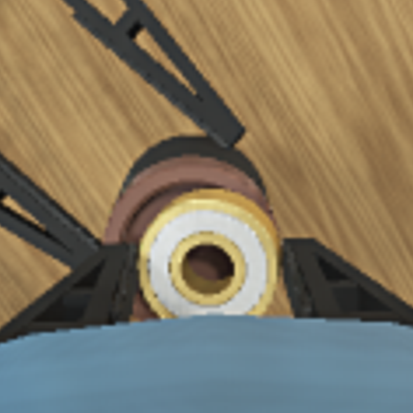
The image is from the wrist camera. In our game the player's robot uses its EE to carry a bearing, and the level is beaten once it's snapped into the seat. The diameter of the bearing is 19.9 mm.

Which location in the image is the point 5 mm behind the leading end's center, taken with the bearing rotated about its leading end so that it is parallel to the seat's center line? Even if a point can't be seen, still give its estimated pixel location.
(213, 264)
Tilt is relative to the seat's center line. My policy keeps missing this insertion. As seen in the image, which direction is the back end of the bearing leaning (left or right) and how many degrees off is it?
Left, 7.4 degrees
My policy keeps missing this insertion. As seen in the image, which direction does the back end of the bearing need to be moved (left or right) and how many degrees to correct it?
Right, 7.4 degrees
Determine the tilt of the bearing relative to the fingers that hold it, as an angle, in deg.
7.5 degrees
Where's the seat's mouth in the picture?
(191, 253)
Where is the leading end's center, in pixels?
(213, 256)
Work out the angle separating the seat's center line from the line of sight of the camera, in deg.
14.2 degrees
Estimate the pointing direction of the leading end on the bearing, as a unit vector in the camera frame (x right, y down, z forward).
[0.12, -0.28, 0.95]
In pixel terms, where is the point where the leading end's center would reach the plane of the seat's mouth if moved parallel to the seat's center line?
(213, 253)
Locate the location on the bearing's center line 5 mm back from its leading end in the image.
(209, 265)
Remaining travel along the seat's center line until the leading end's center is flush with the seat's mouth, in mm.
Can't tell exactly when looking along the axis: roughly 0 to 6 mm. A look from the side would help.
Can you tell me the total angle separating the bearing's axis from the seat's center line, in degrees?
7.5 degrees
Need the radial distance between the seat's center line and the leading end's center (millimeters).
3.1 mm
